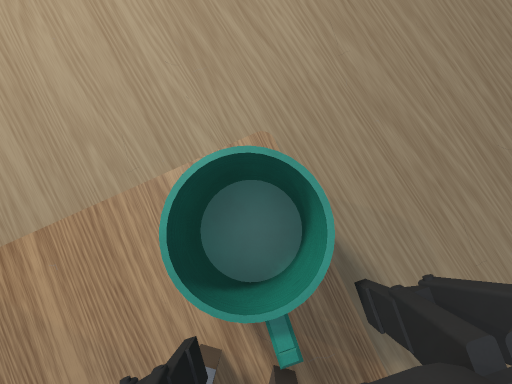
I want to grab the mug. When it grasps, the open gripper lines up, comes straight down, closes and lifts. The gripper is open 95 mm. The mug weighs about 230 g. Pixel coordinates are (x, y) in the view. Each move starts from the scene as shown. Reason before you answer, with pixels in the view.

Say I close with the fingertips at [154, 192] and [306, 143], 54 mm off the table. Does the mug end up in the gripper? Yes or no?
Way in: clear.
The fingers overlap it by 34 mm from their tips.
They meet a corner or a slope.
That's too steep for friction to hold.
Answer: No

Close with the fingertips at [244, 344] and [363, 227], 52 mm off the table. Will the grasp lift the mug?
Way in: clear.
The fingers overlap it by 36 mm from their tips.
Width at the pads: 50 mm
Once gripped, the pads press on it head-on.
Weight: about 230 g
Center of mass: [252, 239], 35 mm horizontally from the middle of where it's gripped
The pads can hold that.
Answer: Yes.
